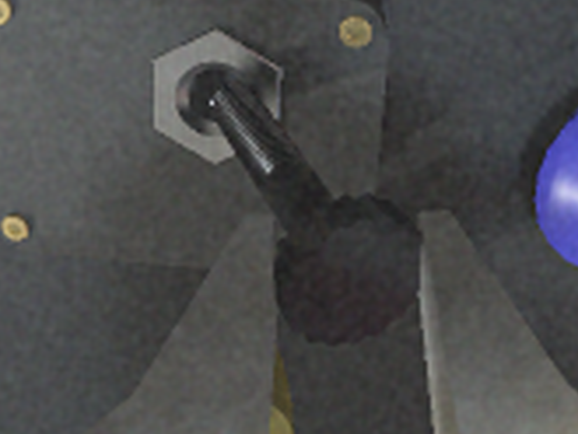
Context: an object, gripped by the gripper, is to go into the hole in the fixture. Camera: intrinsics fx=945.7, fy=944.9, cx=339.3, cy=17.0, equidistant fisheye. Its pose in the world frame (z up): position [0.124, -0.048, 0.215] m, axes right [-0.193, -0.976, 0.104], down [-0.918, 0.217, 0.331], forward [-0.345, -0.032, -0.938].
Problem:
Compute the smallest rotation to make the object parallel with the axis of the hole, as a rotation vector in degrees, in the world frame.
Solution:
[-22, 9, 0]

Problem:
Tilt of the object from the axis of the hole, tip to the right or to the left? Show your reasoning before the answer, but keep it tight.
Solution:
Tip at (232, 101)
30 mm back along its center line: (302, 203)
If it were straight, that would be at (209, 196)
The difference has a component of 92.6 px to the right
At about 7.65 px/mm, that's 92.6 / 7.65 = 12.1 mm
Its tail end leans asin(12.1 / 30) = 24° that way, so its tip points to the left
Answer: Left

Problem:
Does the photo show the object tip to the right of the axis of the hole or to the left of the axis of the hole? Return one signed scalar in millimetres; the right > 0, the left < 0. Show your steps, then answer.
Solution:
Tip at (232, 101), hole at (215, 100)
Gap along the axis ≈ 1.6 mm
Pushed straight in, it lands at (233, 97)
Its miss has a component of 16.9 px to the right
Scale that way ≈ 6.25 px/mm
Offset = 16.9 / 6.25 = 2.7 mm
Answer: 2.7

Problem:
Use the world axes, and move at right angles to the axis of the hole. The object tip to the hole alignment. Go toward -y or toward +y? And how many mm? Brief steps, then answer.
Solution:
Move to the right ≈ -2.7 mm, along [-0.46, -0.88, 0.10]
Move away from the viewer ≈ 1.3 mm, along [-0.89, 0.46, -0.02]
y: -2.7 × -0.88 + 1.3 × 0.46 = 3.0 mm
Answer: +y, 3.0 mm

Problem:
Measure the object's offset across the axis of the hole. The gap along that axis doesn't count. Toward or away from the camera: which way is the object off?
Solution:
Toward the camera

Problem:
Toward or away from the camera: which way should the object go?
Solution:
Away from the camera

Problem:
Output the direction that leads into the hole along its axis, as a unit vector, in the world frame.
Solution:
[-0.03, -0.10, -0.99]
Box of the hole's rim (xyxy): [186, 72, 244, 127]
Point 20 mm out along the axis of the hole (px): (198, 157)
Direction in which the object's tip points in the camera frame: [-0.40, -0.38, 0.84]
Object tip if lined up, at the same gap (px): (214, 104)
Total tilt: 24 deg
